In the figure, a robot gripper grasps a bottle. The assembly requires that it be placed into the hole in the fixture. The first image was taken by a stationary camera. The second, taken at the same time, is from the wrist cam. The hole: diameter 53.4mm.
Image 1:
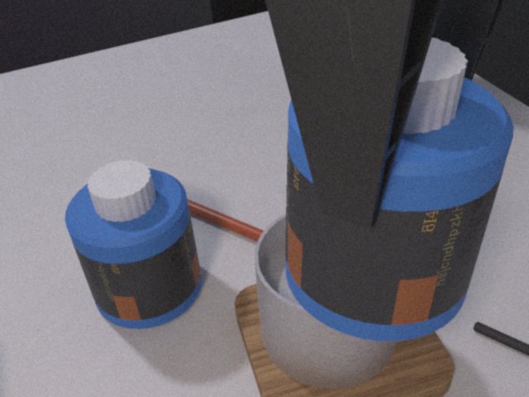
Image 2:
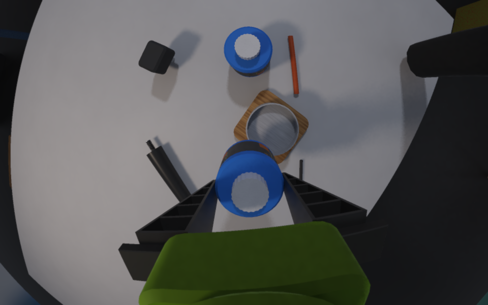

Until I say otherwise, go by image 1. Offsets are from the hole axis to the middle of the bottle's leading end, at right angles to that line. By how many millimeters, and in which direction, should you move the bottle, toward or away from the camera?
35.7 mm away from the camera
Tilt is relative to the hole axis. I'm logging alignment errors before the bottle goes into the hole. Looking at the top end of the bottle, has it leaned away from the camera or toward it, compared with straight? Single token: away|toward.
away
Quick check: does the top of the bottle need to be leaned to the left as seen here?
Yes.
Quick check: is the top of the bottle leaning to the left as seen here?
No.
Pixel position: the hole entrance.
x=330, y=253
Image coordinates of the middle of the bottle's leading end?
x=373, y=274
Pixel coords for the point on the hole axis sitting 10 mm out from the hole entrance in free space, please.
x=330, y=233
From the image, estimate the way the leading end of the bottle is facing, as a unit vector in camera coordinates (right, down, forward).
[0.01, 0.79, 0.61]
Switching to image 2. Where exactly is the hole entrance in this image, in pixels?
x=272, y=129
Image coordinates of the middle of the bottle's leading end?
x=248, y=165
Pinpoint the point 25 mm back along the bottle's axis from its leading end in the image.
x=249, y=174
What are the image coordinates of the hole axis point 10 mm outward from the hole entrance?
x=273, y=131
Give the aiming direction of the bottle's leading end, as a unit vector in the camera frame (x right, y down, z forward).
[0.02, -0.26, 0.97]
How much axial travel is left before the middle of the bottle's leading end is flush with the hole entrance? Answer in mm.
29.1 mm
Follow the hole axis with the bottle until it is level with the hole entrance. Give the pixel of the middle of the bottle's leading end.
x=249, y=157
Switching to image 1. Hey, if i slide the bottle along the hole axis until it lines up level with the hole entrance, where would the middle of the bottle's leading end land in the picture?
x=367, y=336
